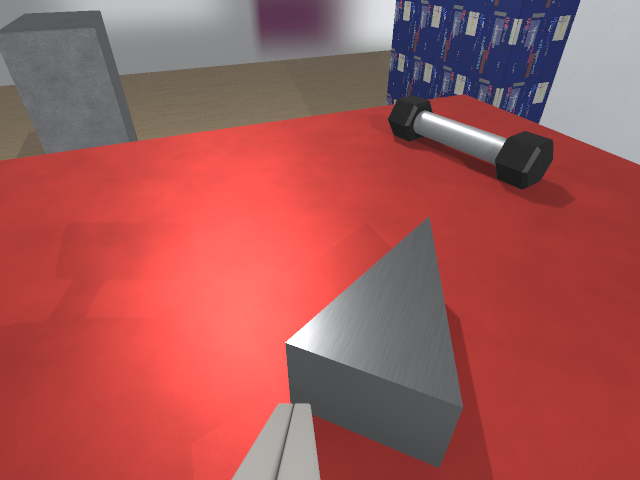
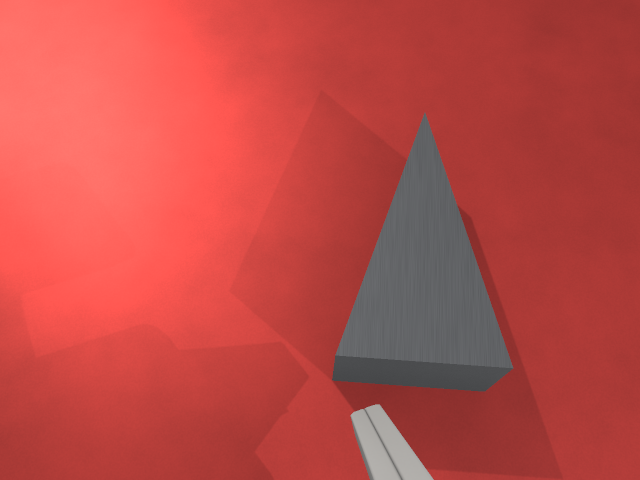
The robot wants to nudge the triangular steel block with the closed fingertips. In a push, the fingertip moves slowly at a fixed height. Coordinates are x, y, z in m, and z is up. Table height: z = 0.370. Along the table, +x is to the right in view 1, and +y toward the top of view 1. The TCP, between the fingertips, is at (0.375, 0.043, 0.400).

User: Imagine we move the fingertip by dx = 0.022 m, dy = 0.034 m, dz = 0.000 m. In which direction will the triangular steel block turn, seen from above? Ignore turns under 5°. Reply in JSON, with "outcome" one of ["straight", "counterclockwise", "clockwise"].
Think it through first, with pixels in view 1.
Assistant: The push goes from (294, 418) to (351, 340).
In view 1, it goes mostly up.
The center of mass is at (389, 336). Projected to the push's height, it's at (391, 323).
The push's line passes left of the center of mass.
Pushing up, left of the center of mass, turns it clockwise.
Answer: {"outcome": "clockwise"}

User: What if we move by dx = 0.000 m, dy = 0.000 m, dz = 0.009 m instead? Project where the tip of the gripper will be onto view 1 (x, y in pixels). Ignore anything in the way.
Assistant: (293, 403)

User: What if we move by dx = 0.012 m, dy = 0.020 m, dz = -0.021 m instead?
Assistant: (327, 398)

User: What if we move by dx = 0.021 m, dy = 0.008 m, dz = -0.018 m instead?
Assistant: (350, 423)
